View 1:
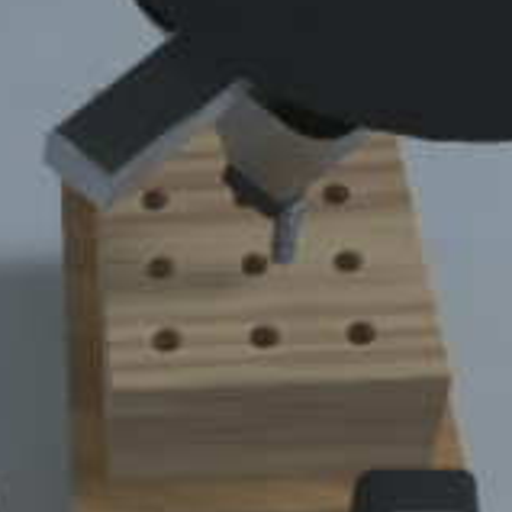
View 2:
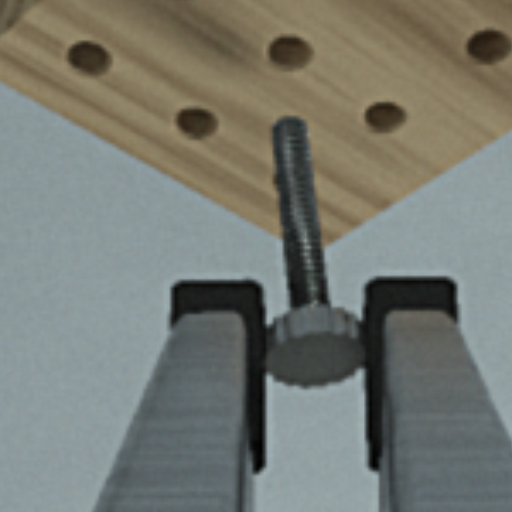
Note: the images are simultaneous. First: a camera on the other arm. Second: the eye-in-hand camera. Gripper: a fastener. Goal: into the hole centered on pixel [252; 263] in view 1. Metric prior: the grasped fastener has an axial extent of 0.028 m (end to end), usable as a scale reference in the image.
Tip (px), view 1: (281, 257)
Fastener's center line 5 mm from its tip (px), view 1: (285, 234)
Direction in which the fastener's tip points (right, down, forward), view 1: [-0.06, 0.69, 0.72]
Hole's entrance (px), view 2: (288, 53)
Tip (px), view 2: (289, 126)
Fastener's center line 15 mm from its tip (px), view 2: (302, 241)
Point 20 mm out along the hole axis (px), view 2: (295, 203)
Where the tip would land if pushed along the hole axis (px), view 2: (287, 89)
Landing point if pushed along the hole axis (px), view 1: (279, 281)

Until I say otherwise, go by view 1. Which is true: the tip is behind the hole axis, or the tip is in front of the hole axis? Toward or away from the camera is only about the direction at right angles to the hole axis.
In front

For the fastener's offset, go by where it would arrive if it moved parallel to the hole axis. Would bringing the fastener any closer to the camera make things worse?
Yes

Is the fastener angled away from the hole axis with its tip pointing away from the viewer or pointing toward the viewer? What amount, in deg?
2.5° toward

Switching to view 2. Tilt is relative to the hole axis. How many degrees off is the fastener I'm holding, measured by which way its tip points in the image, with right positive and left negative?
-2.9°
